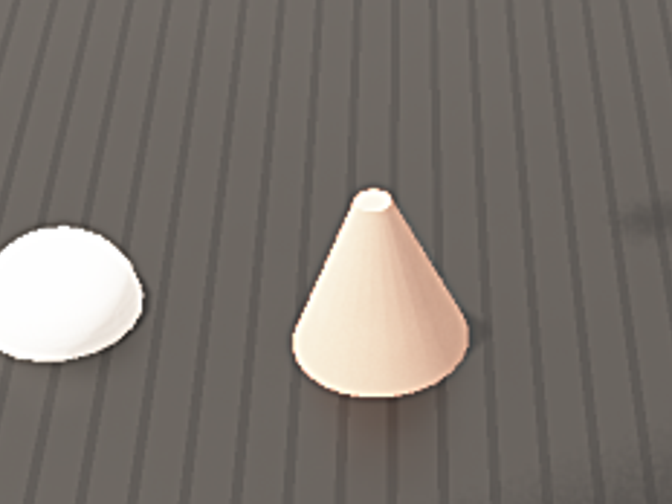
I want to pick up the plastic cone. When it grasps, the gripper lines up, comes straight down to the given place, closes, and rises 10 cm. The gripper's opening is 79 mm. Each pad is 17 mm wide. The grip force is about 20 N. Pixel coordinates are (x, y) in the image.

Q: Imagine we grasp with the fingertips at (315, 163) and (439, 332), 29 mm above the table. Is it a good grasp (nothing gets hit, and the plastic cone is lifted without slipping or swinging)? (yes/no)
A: yes
